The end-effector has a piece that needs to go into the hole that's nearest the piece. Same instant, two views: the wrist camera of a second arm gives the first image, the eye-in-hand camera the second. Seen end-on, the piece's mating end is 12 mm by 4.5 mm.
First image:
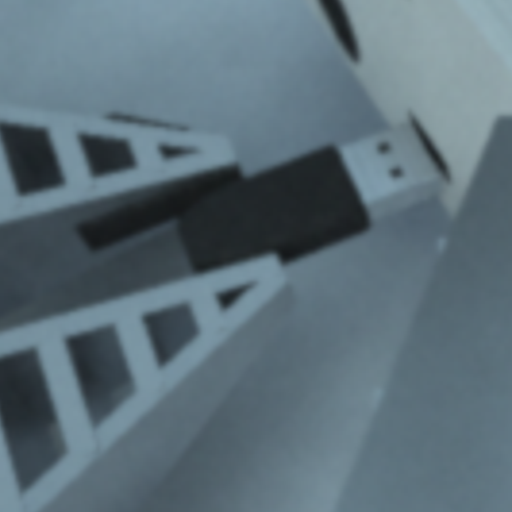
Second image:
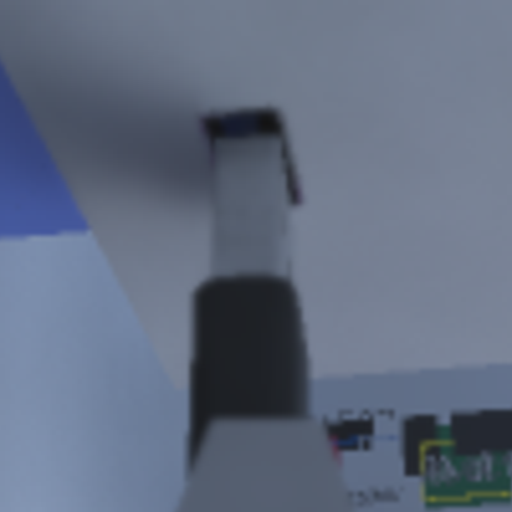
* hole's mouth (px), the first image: (429,146)
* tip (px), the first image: (428,155)
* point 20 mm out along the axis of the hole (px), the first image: (308,202)
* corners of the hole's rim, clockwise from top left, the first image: (409,108), (446,162), (451,184), (414,131)
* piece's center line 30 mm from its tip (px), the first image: (237,232)
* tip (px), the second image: (256,185)
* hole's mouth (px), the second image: (253,162)
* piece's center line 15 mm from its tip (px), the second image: (254,365)
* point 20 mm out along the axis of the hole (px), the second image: (260,417)
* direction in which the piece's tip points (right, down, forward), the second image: [-0.02, -0.92, 0.39]
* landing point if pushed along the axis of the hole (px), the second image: (256,173)
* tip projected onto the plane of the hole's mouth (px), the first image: (434,152)
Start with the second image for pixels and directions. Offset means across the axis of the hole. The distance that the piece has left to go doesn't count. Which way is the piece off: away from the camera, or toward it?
away
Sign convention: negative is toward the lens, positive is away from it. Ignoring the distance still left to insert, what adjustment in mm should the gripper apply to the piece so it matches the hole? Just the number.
-1.5
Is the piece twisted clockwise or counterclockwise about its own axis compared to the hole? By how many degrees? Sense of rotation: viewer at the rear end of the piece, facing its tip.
clockwise, 2 degrees
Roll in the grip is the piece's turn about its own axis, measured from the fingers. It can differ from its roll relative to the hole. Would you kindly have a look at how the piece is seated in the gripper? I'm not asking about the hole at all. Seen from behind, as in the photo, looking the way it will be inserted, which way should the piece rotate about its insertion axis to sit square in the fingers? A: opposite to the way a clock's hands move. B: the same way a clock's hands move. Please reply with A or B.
B
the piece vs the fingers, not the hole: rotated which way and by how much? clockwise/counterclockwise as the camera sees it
counterclockwise, 6°
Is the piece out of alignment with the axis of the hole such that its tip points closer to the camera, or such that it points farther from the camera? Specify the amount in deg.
farther, 5 degrees
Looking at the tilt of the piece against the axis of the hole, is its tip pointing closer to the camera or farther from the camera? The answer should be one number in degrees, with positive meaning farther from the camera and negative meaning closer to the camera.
5
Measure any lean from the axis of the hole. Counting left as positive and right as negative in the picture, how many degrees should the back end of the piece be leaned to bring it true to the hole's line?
-2°
